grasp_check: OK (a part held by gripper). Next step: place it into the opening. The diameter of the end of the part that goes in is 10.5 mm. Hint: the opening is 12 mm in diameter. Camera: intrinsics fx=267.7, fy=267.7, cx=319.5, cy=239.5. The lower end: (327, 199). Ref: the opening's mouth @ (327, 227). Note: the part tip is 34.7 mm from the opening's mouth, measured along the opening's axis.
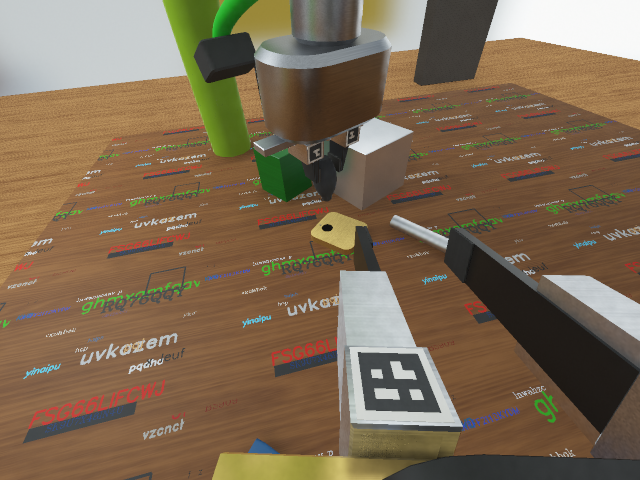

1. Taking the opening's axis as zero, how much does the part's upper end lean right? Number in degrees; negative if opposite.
-4

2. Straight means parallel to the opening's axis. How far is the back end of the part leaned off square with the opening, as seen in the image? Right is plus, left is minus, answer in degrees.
-4°

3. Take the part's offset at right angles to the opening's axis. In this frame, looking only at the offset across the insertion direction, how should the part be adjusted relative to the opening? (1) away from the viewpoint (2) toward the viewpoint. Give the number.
2

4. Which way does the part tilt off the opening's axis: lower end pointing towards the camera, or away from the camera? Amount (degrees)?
Towards, 4 degrees

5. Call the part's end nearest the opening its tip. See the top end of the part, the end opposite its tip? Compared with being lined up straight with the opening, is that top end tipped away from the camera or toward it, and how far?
Away from the camera, 4 degrees.
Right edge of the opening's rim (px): (332, 227)
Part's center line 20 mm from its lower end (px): (324, 181)
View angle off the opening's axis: 48 degrees
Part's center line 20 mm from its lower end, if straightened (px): (326, 182)
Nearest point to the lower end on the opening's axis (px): (326, 201)
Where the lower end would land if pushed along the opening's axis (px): (328, 225)
